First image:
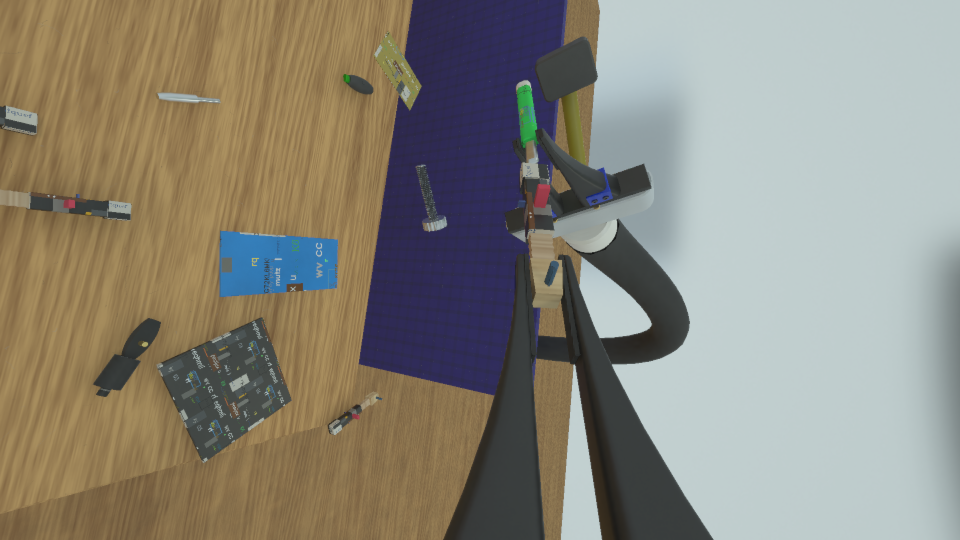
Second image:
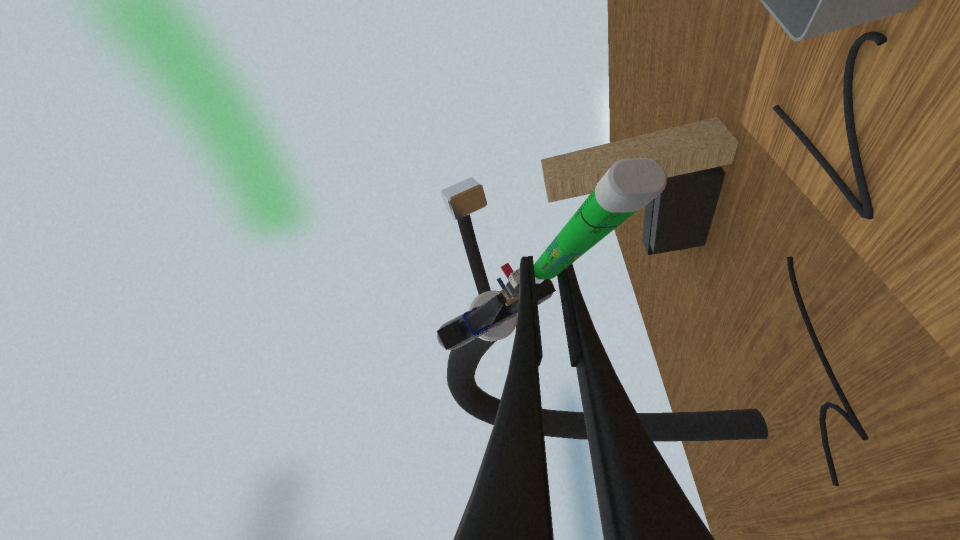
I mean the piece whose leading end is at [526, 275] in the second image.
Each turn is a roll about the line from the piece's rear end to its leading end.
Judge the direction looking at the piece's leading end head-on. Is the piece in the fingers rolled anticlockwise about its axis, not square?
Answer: yes
